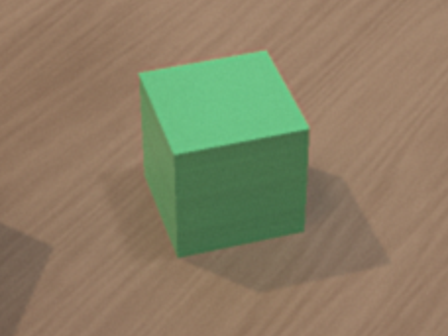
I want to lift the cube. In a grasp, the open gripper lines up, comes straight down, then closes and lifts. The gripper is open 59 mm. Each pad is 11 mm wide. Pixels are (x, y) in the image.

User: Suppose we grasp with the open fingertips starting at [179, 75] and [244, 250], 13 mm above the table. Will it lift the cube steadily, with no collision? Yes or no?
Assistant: Yes
